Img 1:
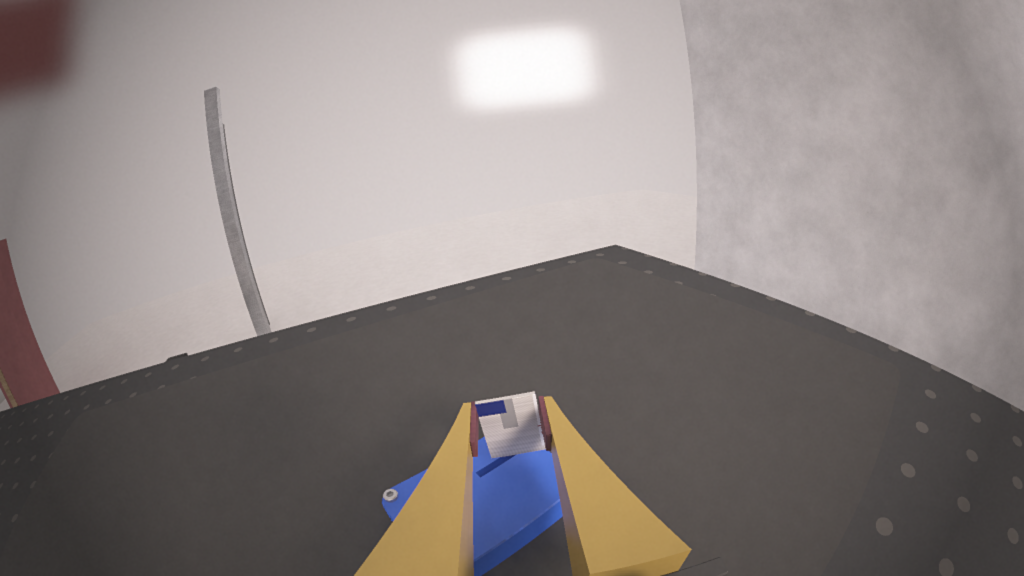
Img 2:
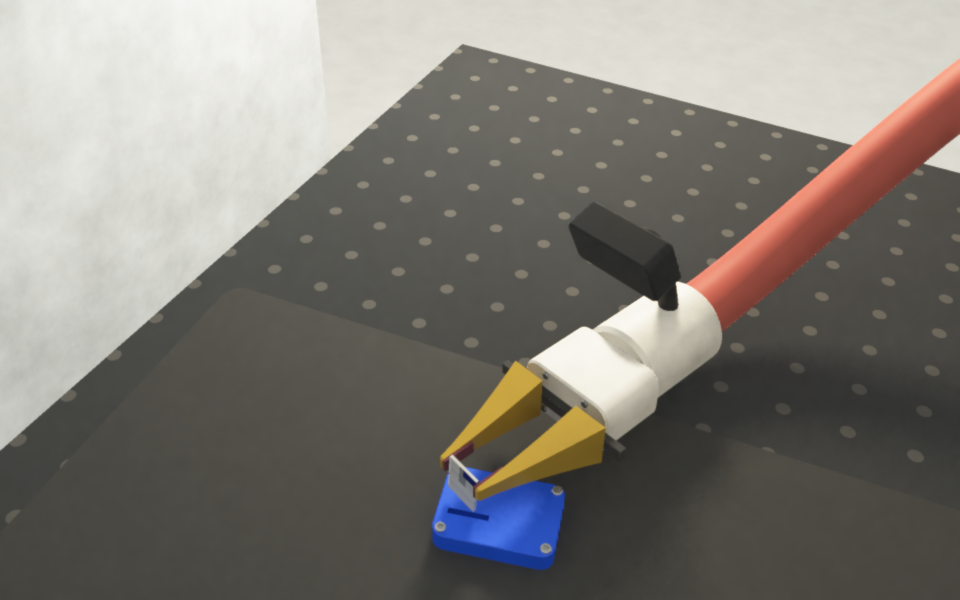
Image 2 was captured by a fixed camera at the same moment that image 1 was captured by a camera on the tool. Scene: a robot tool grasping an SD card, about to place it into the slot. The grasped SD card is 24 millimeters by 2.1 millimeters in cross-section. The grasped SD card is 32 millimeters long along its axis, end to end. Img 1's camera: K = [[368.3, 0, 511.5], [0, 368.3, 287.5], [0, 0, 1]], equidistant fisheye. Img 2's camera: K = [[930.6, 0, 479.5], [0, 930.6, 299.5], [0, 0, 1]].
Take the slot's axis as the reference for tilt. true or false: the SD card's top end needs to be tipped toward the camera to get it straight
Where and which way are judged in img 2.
false
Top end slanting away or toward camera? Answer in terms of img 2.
toward
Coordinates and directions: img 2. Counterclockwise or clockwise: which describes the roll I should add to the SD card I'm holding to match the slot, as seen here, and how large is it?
Counterclockwise, 36°.
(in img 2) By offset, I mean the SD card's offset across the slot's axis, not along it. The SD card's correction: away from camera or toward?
Toward the camera.
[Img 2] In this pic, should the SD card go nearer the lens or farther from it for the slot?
Nearer
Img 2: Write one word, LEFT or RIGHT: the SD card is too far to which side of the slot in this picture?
LEFT
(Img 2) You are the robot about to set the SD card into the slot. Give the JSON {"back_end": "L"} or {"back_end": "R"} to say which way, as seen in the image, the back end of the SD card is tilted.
{"back_end": "R"}
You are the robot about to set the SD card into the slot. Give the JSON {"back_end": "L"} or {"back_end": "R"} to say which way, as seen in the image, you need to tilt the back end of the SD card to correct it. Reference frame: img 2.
{"back_end": "L"}
